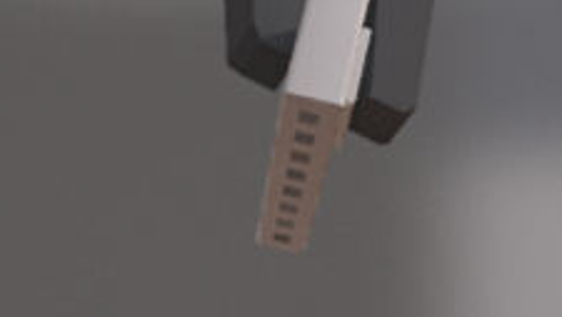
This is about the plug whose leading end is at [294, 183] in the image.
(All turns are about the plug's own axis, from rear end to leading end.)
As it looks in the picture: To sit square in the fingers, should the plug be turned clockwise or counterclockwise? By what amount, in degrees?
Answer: Clockwise, 20°
